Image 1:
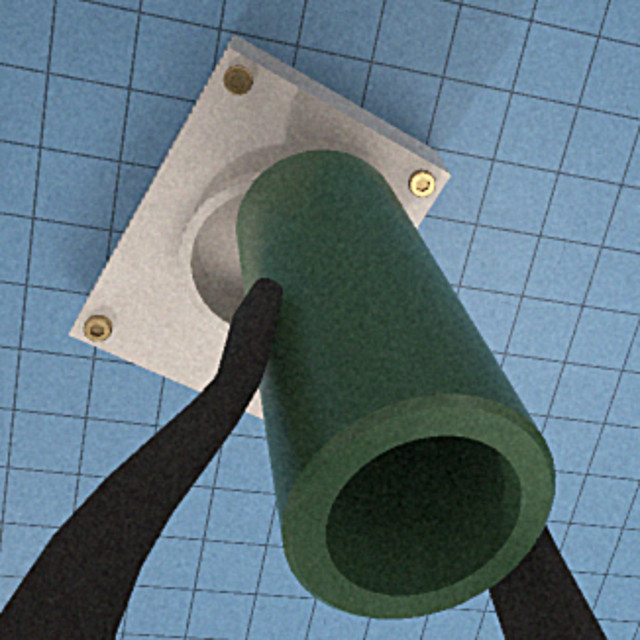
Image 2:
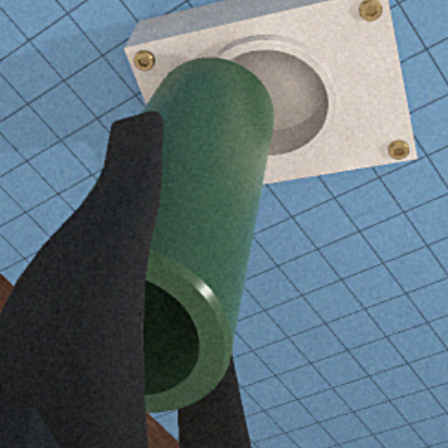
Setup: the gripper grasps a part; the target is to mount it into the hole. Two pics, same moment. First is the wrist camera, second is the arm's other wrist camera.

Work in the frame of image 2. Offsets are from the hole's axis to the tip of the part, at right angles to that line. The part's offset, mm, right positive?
-16.3 mm

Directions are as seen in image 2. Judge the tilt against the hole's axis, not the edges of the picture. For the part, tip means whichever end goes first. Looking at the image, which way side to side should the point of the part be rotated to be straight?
Left

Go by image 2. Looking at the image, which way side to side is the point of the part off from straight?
Right

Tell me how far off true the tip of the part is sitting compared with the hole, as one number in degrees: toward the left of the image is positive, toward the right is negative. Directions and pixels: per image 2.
-3°

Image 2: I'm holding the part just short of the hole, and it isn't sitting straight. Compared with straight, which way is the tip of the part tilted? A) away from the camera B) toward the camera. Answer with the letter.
A

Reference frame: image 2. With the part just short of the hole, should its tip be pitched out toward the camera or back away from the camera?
Out toward the camera

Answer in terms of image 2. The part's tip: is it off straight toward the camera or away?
Away, by 7°.

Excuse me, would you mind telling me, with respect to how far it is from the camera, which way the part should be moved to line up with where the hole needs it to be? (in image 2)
Nearer the camera

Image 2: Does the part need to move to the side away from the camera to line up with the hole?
No

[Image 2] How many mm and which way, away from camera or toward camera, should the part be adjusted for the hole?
3.3 mm toward the camera.
